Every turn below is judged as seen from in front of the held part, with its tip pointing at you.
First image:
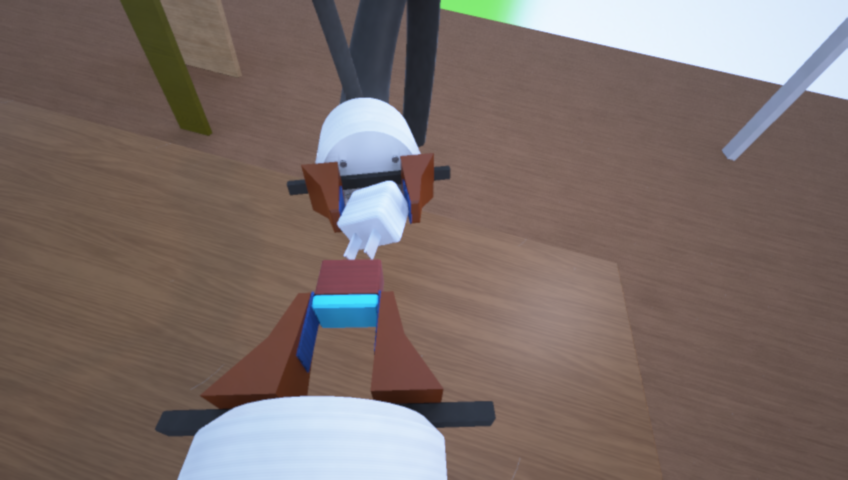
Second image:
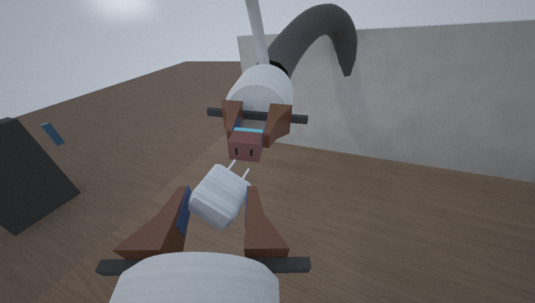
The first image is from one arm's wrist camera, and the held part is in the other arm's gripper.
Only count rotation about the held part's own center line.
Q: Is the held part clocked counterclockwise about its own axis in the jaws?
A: Yes

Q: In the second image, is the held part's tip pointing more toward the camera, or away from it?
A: Away
